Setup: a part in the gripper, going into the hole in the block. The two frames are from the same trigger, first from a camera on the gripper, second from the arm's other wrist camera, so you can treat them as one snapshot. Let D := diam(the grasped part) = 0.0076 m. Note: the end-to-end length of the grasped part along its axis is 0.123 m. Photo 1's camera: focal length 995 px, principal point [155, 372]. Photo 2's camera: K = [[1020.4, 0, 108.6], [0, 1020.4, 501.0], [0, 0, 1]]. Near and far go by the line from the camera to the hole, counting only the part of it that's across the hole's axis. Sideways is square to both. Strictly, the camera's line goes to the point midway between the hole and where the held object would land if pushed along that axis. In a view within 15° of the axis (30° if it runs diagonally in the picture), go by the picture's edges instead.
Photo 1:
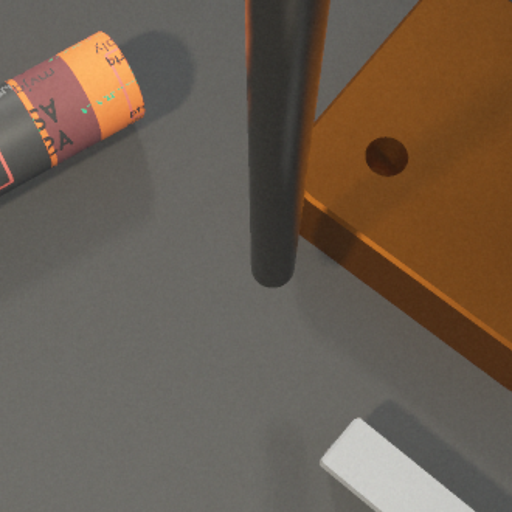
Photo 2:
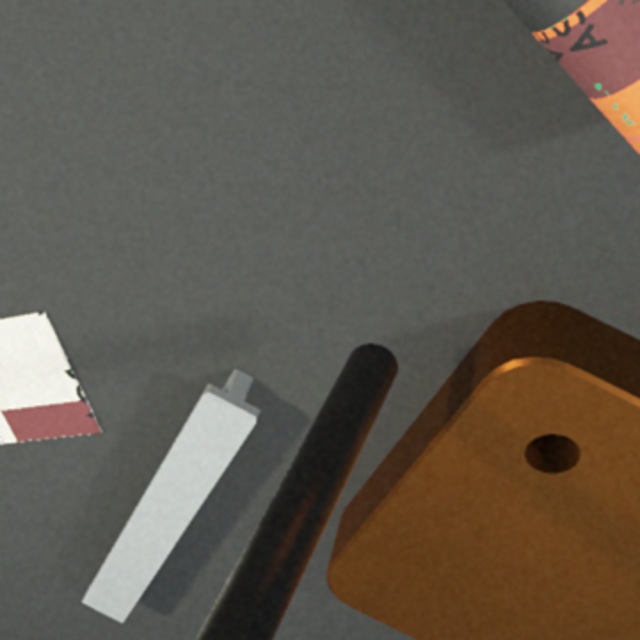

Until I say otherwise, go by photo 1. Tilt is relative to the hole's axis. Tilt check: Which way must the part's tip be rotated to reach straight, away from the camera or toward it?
The tip must be rotated 6° toward the camera.
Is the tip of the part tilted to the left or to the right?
The tip is tilted to the right.
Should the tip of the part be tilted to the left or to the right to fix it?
The tip should be tilted to the left.
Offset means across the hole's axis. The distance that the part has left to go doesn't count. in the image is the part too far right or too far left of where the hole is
too far left
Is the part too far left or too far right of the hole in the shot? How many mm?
Left, 11.1 mm
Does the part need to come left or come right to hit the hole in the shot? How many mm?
Right, 11.1 mm
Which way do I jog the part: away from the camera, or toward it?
away
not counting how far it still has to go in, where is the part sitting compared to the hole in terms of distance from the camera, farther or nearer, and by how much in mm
nearer, 30.0 mm
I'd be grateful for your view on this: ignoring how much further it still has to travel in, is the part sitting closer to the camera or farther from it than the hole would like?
closer
